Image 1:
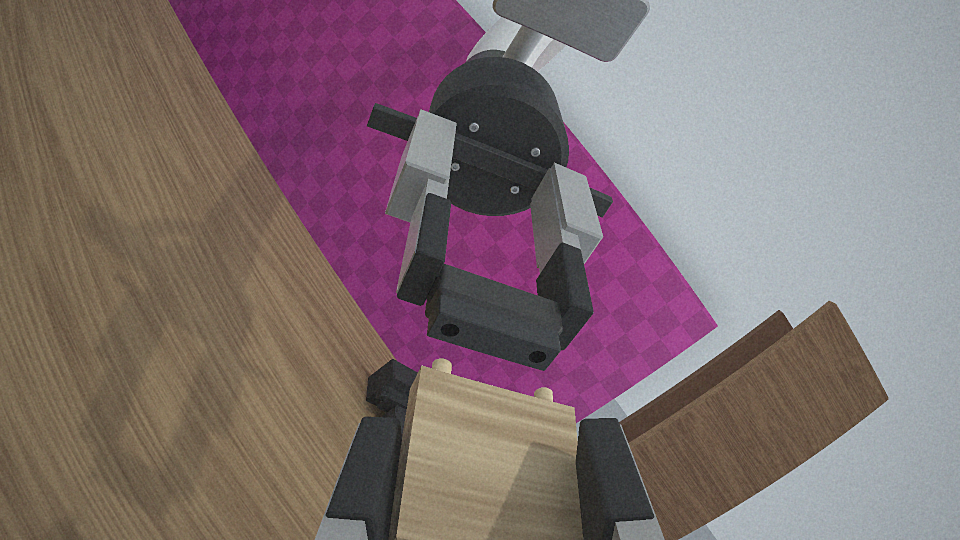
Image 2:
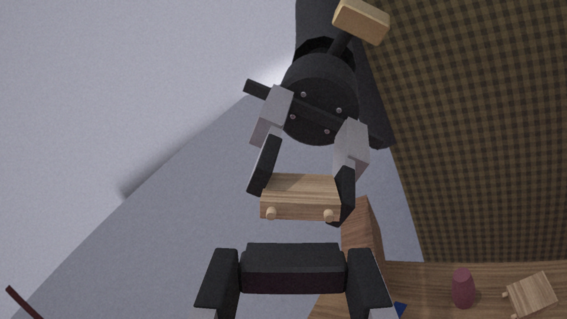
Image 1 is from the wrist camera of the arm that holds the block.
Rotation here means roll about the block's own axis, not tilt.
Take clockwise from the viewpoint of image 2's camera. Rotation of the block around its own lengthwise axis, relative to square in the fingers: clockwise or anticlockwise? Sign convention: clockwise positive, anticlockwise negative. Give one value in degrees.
-22

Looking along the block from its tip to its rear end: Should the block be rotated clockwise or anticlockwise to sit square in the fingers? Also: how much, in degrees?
22° clockwise
